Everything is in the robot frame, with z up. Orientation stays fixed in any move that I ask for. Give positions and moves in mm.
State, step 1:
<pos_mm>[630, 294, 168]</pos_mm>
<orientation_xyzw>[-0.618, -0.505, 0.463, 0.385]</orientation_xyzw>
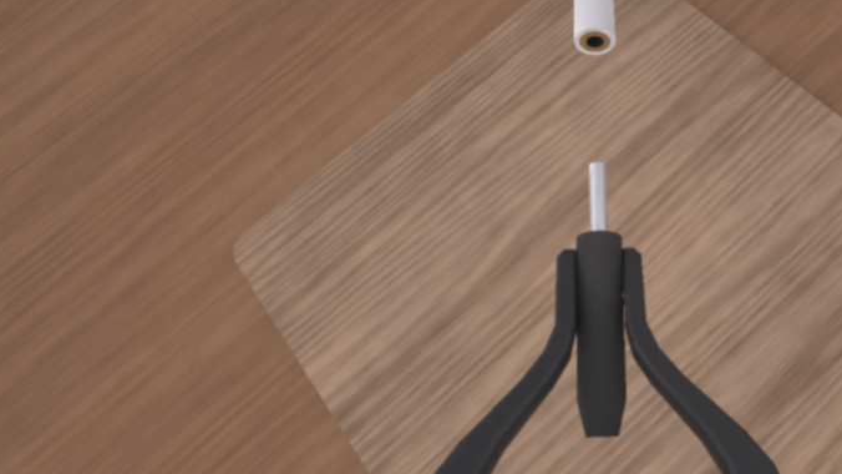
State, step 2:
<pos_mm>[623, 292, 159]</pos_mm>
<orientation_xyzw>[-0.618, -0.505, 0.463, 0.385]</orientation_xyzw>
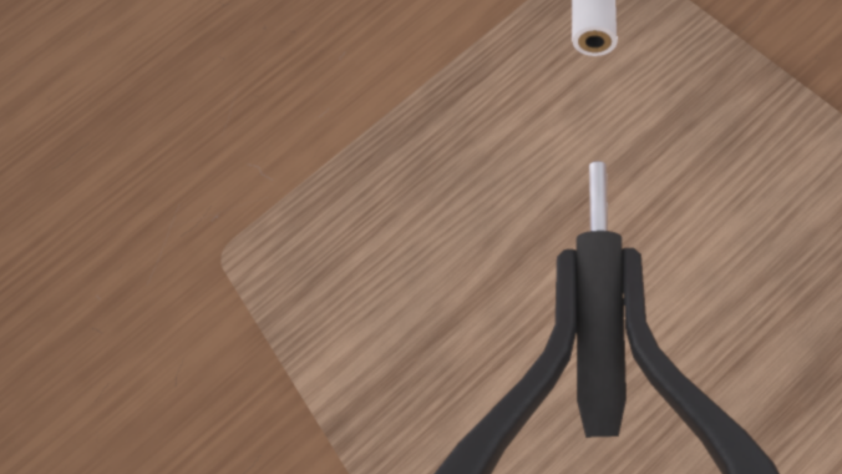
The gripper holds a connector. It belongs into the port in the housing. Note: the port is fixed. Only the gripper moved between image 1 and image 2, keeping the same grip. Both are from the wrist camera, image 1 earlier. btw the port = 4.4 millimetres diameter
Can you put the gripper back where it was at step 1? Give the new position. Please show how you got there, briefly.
Now at [623, 292, 159]
Move by [7, 2, 9]
x: 623 + 7 = 630
y: 292 + 2 = 294
z: 159 + 9 = 168
=> [630, 294, 168]
